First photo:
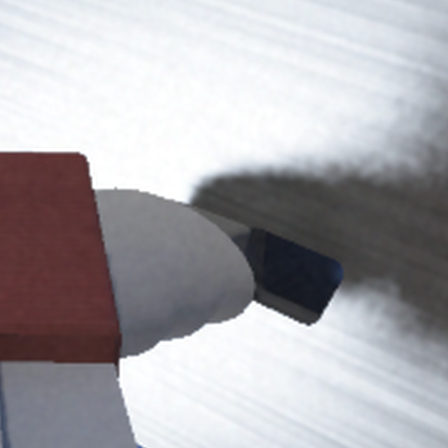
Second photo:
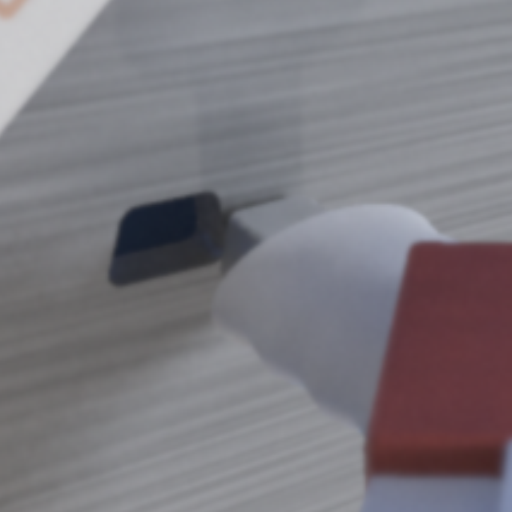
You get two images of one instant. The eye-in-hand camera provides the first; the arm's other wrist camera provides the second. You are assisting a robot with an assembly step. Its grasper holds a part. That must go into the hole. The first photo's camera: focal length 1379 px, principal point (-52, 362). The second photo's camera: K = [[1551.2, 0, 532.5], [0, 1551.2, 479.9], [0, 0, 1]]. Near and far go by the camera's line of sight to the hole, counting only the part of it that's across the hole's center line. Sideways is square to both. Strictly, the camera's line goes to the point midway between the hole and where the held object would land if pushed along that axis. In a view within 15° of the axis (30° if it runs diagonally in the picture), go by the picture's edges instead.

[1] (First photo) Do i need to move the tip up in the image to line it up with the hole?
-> no
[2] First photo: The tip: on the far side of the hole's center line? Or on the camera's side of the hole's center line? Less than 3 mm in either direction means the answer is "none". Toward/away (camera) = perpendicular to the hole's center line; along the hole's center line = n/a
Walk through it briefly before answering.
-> The first photo: tip at (205, 239), hole at (285, 277)
The second photo: tip at (267, 233), hole at (169, 237)
Let g be the gap along the axis, d the offset away from the first photo's camera, and s the offset downward in the first photo
s ≈ -5.5 mm
In the first photo it looks 6.4 mm out along the axis: 0.52 g + 0.85 d + 0.03 s = 6.4
In the second photo it looks -5.6 mm across the axis (down is positive): -0.98 d - 0.19 s = -5.6
Solving: g = 1.5 mm, d = 6.8 mm
Answer: far side
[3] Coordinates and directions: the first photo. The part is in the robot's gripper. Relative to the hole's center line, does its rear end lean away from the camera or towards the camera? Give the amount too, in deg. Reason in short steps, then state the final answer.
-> If it were straight, the part would be seen about 34° from end-on
It's seen about 36° from end-on
Its rear end leans 36 - 34 = 2° away from the camera, so its tip points towards the camera
Answer: away, 2°
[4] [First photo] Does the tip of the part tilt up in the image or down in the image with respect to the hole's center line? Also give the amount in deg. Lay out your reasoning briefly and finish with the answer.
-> Tip at (205, 239)
10 mm back along its center line: (145, 257)
If it were straight, that would be at (146, 252)
The difference has a component of 4.7 px down in the image
At about 10.61 px/mm, that's 4.7 / 10.61 = 0.4 mm
Its rear end leans asin(0.4 / 10) = 2° that way, so its tip points up in the image
Answer: up, 2°
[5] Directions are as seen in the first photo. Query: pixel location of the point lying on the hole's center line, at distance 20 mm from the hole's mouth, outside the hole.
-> (166, 311)
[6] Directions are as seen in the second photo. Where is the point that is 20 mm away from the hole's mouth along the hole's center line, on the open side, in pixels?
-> (313, 357)
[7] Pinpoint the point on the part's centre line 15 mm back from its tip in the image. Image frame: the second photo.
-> (375, 308)
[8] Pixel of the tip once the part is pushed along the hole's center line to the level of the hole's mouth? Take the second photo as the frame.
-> (257, 225)
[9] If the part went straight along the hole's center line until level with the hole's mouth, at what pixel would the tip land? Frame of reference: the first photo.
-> (213, 237)
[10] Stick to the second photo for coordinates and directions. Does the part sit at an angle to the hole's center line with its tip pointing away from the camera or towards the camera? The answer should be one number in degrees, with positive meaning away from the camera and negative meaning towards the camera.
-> 2
